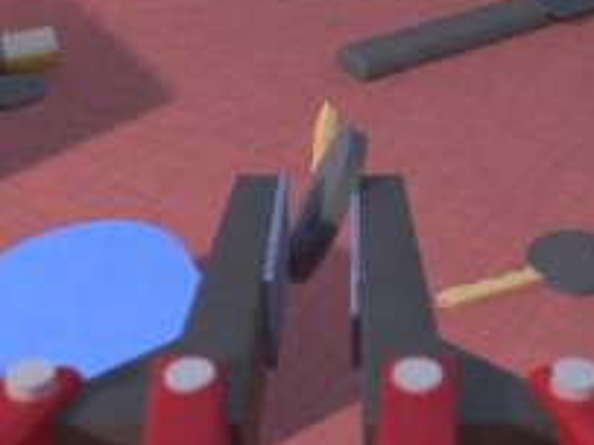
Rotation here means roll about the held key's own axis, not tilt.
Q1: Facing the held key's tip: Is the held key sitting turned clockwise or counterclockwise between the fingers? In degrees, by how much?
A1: 26.9° counterclockwise
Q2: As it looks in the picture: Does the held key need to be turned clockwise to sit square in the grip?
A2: No
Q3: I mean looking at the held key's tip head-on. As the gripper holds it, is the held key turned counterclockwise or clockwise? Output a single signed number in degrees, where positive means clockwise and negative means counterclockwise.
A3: -26.9
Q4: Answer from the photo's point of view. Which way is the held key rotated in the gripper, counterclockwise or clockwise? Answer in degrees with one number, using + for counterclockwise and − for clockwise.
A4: -26.9
